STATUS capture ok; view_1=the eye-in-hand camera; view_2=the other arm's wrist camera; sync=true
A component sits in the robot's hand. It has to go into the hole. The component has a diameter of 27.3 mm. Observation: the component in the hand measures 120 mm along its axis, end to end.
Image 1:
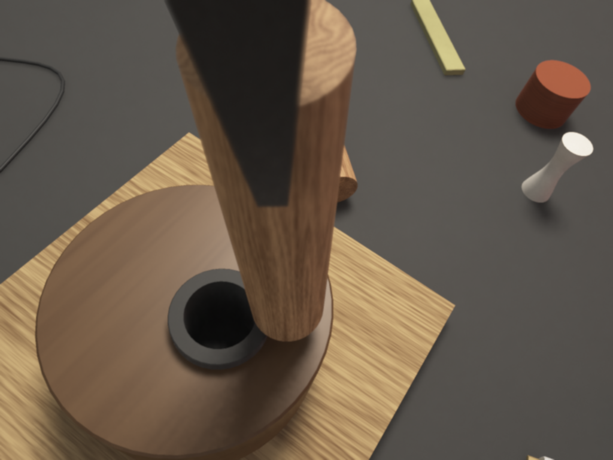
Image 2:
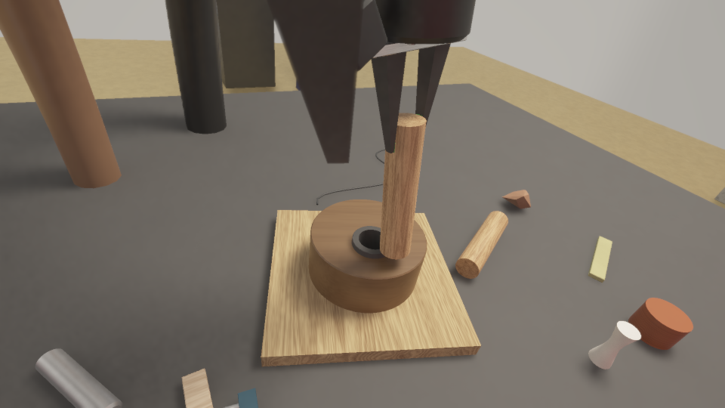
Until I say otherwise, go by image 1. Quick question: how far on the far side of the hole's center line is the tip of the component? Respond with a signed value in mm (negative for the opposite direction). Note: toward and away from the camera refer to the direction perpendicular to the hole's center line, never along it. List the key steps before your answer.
Image 1: tip at [287, 305], hole at [220, 313]
Image 2: tip at [394, 248], hole at [373, 239]
Let g be the gap along the axis, d the offset away from image 1's camera, and s the offset to the right in image 1
s ≈ 25.4 mm
In image 1 it looks -0.7 mm out along the axis: 0.37 g + 0.91 d - 0.17 s = -0.7
In image 2 it looks -4.4 mm out along the axis: 0.75 g + 0.52 d - 0.41 s = -4.4
Solving: g = 7.3 mm, d = 1.0 mm
Final answer: 1.0
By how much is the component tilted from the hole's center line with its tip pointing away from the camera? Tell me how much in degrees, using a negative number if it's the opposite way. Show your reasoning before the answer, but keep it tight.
Tip at [287, 305]
50 mm back along its center line: [282, 247]
If it were straight, that would be at [301, 238]
The difference has a component of 8.5 px closer to the camera
At about 3.03 px/mm, that's 8.5 / 3.03 = 2.8 mm
Its top leans asin(2.8 / 50) = 3° that way, so its tip points farther from the camera
Final answer: 3
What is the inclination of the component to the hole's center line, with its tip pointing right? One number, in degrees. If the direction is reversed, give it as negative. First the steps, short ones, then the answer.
Tip at [287, 305]
50 mm back along its center line: [282, 247]
If it were straight, that would be at [301, 238]
The difference has a component of 18.5 px left
At about 3.49 px/mm, that's 18.5 / 3.49 = 5.3 mm
Its top leans asin(5.3 / 50) = 6° that way, so its tip points right
Final answer: 6
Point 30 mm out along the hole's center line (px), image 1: [216, 280]
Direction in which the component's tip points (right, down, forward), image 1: [-0.01, 0.48, 0.88]
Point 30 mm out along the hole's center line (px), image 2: [377, 214]
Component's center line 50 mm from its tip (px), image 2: [399, 202]
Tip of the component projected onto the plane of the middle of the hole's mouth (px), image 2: [393, 254]
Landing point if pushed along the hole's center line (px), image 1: [286, 312]
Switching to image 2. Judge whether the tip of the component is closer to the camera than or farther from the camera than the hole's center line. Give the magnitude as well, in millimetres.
Closer, 13.7 mm
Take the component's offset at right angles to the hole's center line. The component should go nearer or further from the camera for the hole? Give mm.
Further, 13.7 mm.
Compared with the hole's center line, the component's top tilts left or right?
Left
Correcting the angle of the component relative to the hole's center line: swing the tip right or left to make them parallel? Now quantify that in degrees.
Left, 7 degrees
